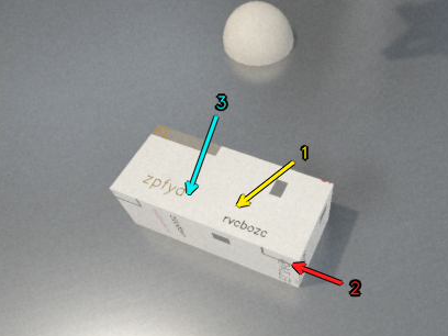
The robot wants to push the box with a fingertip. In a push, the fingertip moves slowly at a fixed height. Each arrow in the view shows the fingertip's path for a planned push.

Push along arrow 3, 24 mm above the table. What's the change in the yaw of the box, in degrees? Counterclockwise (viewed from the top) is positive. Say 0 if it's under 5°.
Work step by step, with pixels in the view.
The push goes from (216, 117) to (189, 192).
In the view, it goes mostly down.
The center of mass is at (227, 205).
The push's line passes left of the center of mass.
Pushing down, left of the center of mass, turns it counterclockwise.
Answer: 26
